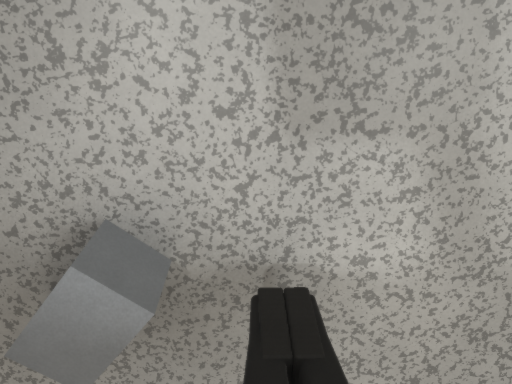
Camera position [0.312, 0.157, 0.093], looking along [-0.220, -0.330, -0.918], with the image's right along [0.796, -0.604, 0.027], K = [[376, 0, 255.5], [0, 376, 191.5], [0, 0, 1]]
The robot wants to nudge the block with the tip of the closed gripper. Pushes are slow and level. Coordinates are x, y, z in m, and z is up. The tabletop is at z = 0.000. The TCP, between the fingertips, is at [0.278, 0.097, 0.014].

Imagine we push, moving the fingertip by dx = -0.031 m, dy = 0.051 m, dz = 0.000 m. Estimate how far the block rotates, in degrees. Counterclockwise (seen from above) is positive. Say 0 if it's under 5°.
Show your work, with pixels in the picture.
The push goes from [282, 308] to [53, 239].
In the picture, it goes mostly left.
The center of mass is at [94, 304]. Projected to the push's height, it's at [91, 310].
The push's line passes above the center of mass.
Pushing left, above the center of mass, turns it counterclockwise.
Answer: 67

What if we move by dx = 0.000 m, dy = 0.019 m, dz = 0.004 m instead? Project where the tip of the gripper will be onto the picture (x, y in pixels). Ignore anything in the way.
[237, 269]
